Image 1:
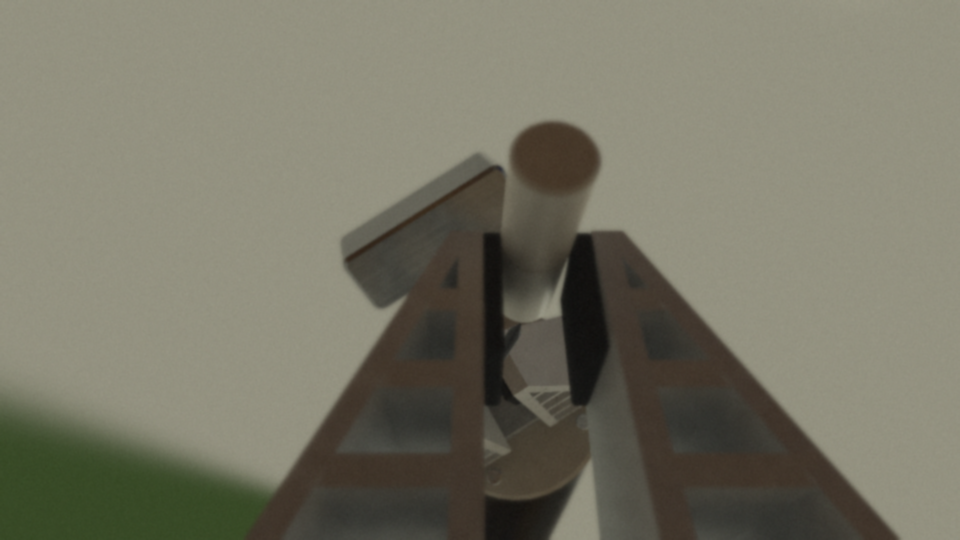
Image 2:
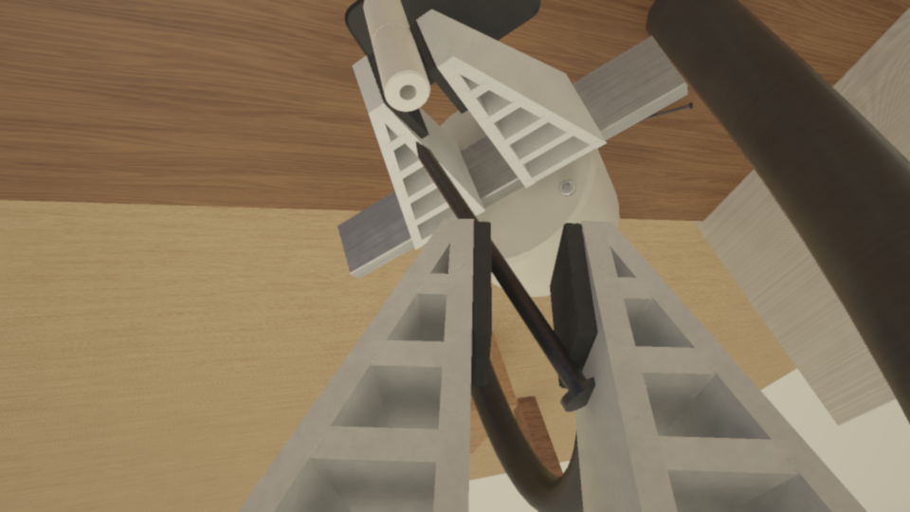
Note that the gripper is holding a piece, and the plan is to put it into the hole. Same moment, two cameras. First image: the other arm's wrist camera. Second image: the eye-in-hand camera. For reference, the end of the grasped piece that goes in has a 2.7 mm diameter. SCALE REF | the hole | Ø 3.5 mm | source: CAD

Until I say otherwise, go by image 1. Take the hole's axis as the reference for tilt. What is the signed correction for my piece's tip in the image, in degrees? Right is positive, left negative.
-9°

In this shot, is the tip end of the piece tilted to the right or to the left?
It's tilted to the right.

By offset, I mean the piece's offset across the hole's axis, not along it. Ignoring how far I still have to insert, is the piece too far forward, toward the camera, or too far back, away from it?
It's too far back.

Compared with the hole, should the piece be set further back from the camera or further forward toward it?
Further forward

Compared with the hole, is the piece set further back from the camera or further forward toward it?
Further back

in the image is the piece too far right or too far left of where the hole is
too far right

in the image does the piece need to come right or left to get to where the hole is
left

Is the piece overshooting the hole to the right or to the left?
right

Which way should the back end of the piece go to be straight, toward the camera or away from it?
Away from the camera, by 8°.
